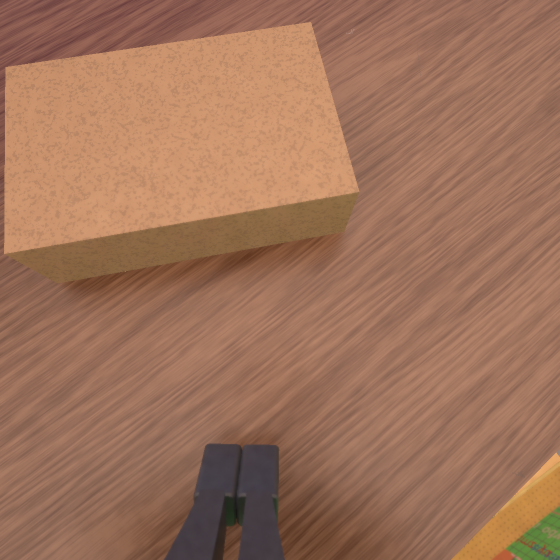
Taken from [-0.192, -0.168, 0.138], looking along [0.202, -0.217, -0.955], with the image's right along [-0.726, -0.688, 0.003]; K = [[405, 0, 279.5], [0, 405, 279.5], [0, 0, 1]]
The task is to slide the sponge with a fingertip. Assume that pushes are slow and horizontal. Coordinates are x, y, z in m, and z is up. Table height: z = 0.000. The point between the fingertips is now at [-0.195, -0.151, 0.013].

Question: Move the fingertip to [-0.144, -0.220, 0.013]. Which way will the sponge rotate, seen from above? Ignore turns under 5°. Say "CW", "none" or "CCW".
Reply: CCW
